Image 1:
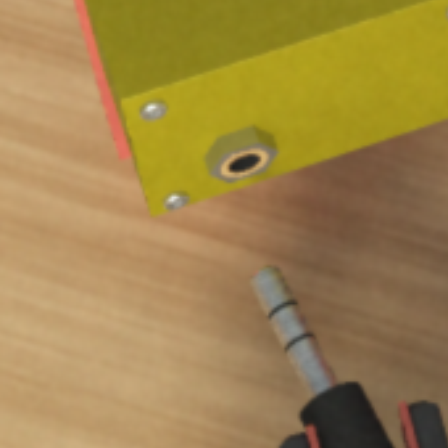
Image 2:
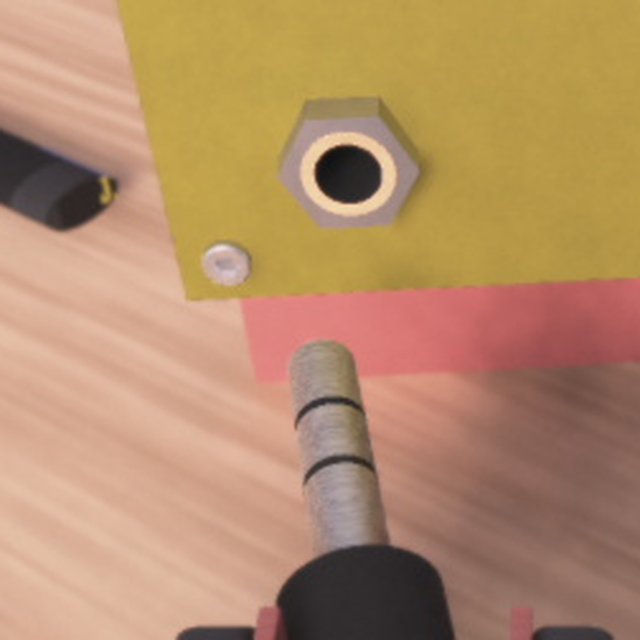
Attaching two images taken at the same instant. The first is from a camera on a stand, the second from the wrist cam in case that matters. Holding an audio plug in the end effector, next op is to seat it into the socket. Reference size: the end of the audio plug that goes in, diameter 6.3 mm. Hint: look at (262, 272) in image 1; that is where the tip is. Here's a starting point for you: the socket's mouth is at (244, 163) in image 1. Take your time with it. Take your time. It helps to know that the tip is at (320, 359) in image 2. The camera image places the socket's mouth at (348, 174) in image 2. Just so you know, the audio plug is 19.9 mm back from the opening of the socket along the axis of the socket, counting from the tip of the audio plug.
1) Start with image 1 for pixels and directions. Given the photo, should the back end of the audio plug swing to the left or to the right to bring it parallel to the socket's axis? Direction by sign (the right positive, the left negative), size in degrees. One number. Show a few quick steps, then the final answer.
Tip at (262, 272)
30 mm back along its center line: (330, 401)
If it were straight, that would be at (310, 409)
The difference has a component of 21.2 px to the right
At about 5.34 px/mm, that's 21.2 / 5.34 = 4.0 mm
Its back end leans asin(4.0 / 30) = 8° that way, so its tip points to the left
Answer: -8
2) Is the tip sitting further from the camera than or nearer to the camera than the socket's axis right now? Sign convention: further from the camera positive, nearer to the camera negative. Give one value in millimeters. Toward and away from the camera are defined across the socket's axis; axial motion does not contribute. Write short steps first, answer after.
Image 1: tip at (262, 272), socket at (244, 163)
Image 2: tip at (320, 359), socket at (348, 174)
Let g be the gap along the axis, d the offset away from image 1's camera, and s the offset to the right in image 1
s ≈ -3.6 mm
In image 1 it looks 21.0 mm out along the axis: 0.89 g + 0.46 d = 21.0
In image 2 it looks 17.0 mm out along the axis: 0.52 g + 0.84 d - 0.16 s = 17.0
Solving: g = 19.8 mm, d = 7.3 mm
Answer: +7.3
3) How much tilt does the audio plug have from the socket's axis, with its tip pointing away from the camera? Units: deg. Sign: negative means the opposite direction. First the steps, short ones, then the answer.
If it were straight, the audio plug would be seen about 65° from end-on
It's seen about 66° from end-on
Its back end leans 66 - 65 = 1° further from the camera, so its tip points nearer to the camera
Answer: -1
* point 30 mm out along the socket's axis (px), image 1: (291, 296)
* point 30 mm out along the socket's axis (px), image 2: (343, 364)
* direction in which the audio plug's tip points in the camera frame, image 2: [-0.22, -0.70, 0.68]
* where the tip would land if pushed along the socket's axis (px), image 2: (325, 239)
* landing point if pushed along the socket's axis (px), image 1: (232, 185)
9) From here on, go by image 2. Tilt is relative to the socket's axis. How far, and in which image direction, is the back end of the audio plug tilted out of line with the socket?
8° to the right
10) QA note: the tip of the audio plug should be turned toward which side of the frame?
Right
